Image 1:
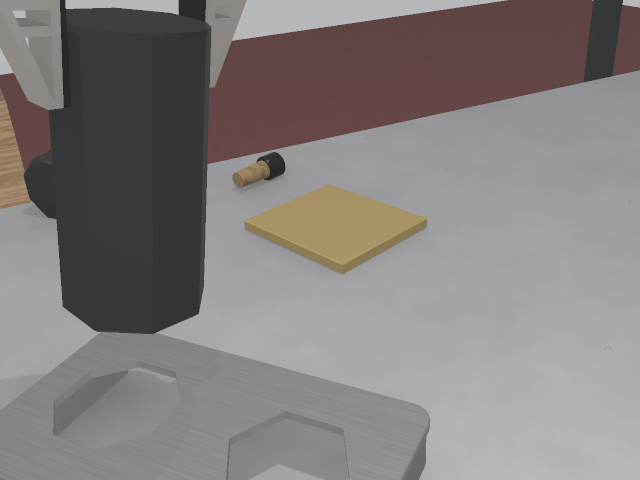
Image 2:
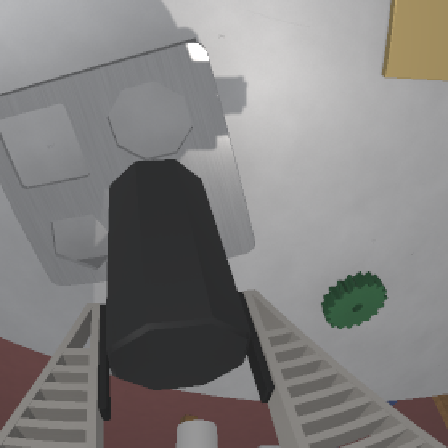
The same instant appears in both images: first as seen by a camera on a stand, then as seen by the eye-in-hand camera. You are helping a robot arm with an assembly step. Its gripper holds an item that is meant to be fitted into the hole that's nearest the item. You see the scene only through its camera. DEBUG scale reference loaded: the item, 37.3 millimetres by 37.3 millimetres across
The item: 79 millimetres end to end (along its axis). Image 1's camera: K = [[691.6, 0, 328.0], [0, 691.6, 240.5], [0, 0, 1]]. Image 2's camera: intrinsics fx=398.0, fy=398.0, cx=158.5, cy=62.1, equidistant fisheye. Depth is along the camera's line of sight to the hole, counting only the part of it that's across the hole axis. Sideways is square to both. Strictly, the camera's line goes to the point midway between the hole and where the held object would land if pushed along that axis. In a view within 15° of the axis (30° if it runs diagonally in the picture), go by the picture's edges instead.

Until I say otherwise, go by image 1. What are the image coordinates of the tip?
[136, 299]

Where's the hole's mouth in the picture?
[117, 401]

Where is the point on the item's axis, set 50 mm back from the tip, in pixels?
[133, 133]

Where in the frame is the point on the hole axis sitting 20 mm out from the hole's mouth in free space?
[105, 352]

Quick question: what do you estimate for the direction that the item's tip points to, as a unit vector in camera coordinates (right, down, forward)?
[-0.10, 0.90, 0.43]

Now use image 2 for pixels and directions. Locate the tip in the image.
[156, 196]

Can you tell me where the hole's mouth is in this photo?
[149, 122]

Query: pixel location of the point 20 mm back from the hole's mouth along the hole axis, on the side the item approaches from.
[146, 138]

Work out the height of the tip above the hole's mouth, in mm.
43.3 mm

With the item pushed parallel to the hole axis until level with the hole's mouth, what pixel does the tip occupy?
[160, 152]

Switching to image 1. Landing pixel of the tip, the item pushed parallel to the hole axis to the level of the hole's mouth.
[160, 414]

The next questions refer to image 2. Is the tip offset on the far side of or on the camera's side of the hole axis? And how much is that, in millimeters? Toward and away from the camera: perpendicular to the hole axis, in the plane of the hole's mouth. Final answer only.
far side, 15.6 mm

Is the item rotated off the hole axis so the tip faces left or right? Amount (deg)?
left, 8.0 deg

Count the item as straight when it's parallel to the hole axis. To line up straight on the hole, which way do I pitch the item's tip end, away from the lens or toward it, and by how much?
Away from the lens, 3.9°
